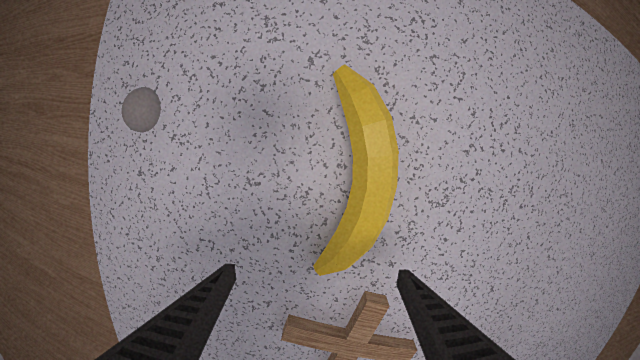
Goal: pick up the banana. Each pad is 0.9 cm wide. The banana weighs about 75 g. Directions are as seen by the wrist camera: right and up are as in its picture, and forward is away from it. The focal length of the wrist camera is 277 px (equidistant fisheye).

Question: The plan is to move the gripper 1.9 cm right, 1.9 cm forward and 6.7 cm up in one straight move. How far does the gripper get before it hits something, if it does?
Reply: All the way

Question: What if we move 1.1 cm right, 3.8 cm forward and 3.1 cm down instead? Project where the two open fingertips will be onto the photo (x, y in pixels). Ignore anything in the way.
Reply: (272, 298) and (395, 300)

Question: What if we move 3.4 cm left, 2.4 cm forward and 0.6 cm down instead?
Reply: (196, 264) and (328, 275)

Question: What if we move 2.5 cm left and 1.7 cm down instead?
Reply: (194, 297) and (346, 309)

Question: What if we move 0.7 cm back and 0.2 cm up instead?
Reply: (231, 272) and (401, 277)
